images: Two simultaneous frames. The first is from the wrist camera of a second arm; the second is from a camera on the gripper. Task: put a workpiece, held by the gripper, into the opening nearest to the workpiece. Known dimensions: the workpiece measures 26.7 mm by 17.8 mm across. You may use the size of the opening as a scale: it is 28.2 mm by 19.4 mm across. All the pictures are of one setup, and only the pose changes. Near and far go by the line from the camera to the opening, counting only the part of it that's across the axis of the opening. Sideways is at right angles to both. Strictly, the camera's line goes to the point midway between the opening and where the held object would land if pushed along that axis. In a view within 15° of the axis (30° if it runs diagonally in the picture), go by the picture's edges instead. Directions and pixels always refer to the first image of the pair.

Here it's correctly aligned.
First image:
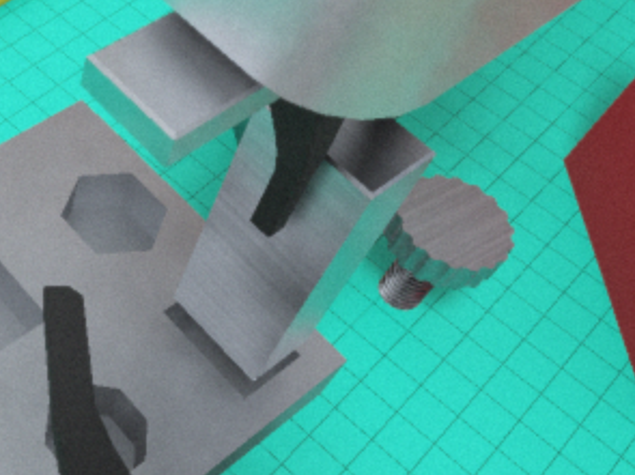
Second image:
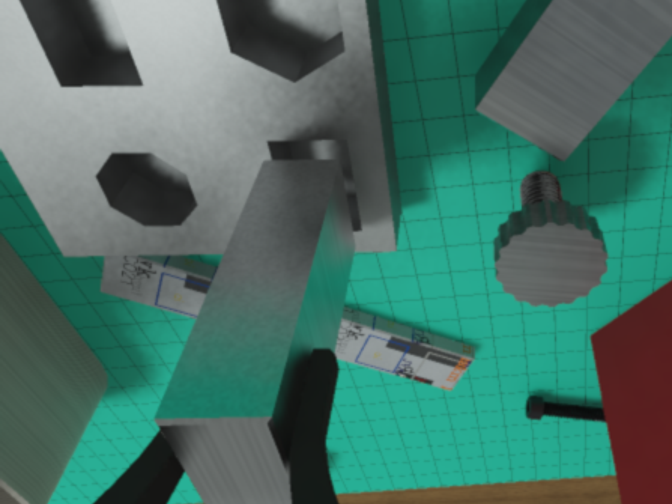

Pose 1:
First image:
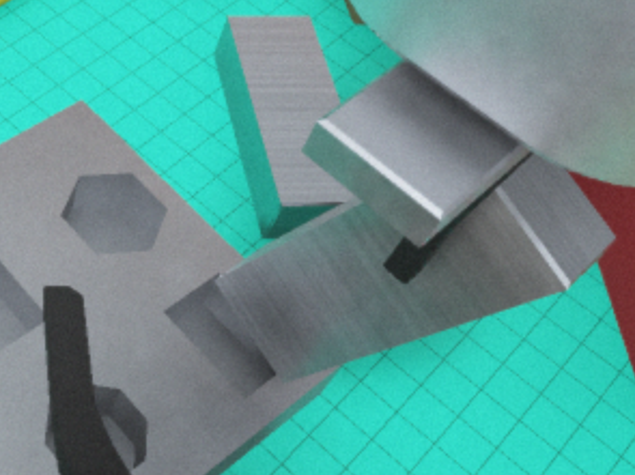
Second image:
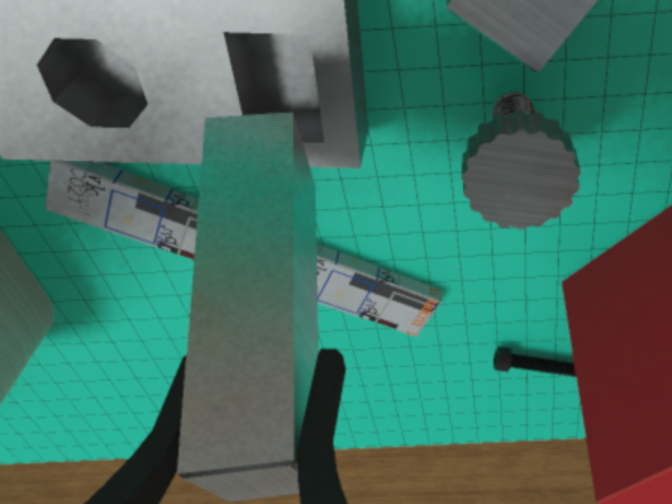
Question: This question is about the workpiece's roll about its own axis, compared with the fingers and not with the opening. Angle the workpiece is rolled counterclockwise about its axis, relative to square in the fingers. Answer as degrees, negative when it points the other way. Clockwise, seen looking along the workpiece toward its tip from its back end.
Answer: -3.1

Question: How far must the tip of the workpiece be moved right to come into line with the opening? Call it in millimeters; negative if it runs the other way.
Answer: -5.6

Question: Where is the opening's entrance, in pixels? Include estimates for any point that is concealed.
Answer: (231, 333)
